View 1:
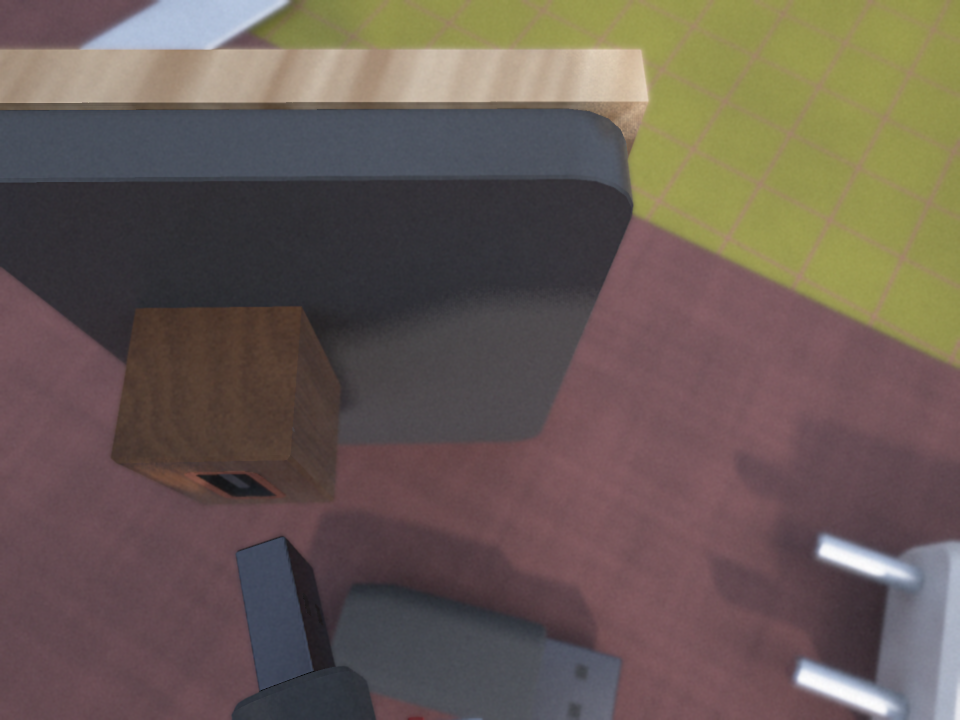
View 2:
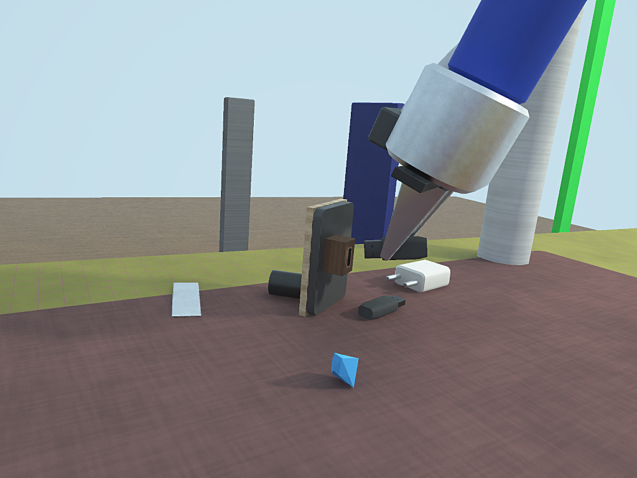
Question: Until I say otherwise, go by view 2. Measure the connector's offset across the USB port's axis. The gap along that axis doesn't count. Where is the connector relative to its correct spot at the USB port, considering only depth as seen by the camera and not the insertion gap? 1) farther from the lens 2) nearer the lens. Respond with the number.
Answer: 1

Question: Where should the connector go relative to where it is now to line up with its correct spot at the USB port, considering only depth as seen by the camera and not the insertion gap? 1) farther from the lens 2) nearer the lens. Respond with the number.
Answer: 2

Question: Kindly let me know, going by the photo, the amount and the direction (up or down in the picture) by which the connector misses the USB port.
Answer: Up, 7 mm

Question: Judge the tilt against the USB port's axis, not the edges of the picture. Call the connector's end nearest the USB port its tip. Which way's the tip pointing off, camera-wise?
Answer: Toward the camera.

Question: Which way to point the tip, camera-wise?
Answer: Away from the camera.

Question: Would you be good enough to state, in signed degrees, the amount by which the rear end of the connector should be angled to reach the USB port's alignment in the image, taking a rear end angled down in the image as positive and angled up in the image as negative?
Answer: +13°

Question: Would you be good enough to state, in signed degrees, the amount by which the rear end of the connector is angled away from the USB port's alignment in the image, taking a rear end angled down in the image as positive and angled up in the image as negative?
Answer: -13°
